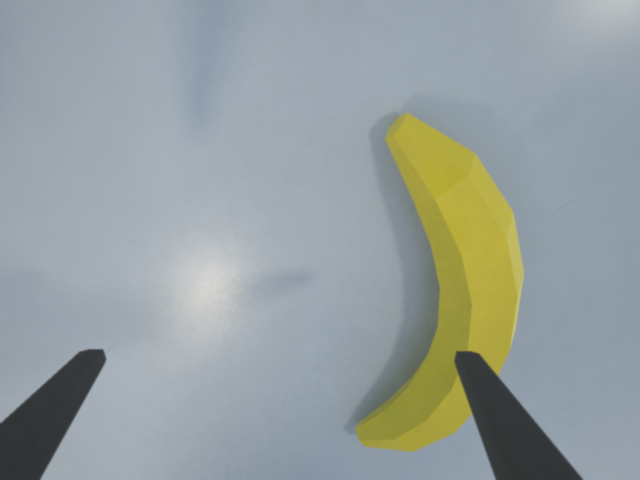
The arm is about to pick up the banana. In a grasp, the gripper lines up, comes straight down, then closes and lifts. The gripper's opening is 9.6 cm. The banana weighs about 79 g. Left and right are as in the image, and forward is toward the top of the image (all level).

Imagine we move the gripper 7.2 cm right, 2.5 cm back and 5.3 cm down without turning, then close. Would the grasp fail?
No

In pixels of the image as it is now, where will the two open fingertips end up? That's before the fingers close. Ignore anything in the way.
(351, 309) and (584, 311)

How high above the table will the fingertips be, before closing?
0.6 cm

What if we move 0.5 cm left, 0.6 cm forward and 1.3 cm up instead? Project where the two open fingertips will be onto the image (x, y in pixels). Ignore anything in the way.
(54, 374) and (452, 376)

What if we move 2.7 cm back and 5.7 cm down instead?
(180, 307) and (407, 308)

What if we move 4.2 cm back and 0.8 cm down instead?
(145, 431) and (430, 433)

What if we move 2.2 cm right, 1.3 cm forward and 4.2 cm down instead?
(214, 241) and (489, 242)

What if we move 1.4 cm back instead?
(116, 391) and (447, 393)
